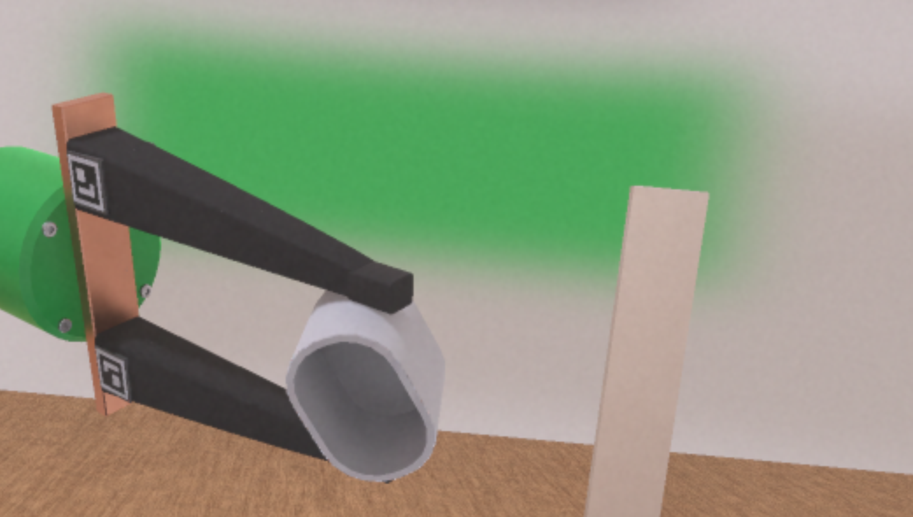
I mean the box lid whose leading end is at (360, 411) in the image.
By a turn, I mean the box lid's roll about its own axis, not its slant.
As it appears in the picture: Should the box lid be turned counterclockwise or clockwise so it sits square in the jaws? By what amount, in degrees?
29.0° clockwise
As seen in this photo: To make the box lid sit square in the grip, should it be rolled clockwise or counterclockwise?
clockwise
